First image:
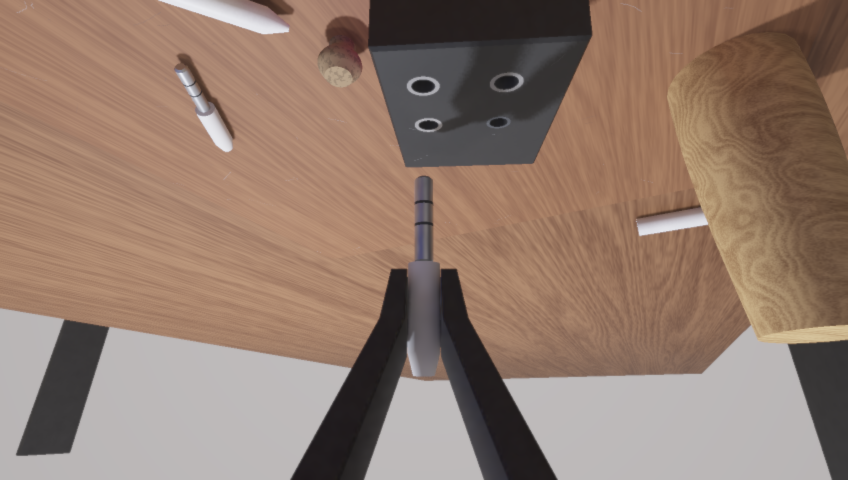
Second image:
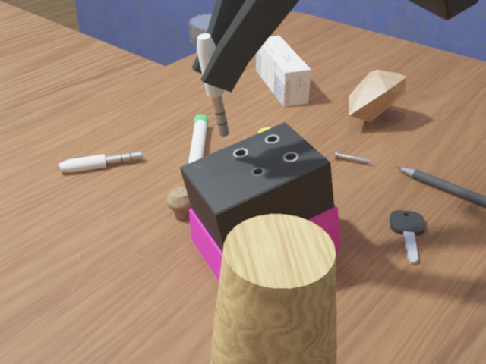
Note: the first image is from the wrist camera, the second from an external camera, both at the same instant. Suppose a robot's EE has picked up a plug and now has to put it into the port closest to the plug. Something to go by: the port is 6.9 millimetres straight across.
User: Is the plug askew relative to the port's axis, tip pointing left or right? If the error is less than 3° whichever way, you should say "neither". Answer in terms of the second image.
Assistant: neither
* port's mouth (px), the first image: (428, 125)
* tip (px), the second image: (224, 134)
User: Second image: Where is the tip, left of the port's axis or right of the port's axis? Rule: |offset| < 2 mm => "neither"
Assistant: left
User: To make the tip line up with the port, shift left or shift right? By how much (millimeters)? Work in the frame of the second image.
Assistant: 7.3 mm right
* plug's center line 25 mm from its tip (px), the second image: (217, 99)
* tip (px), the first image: (423, 178)
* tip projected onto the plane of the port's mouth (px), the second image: (229, 155)
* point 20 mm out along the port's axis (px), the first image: (428, 181)
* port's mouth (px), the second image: (240, 152)
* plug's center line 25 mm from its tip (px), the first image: (423, 248)
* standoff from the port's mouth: 16.2 mm
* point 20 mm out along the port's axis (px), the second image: (235, 126)
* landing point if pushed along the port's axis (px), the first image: (423, 134)
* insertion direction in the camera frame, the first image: [0.00, -0.98, 0.22]
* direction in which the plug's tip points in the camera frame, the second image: [0.15, 0.76, 0.63]
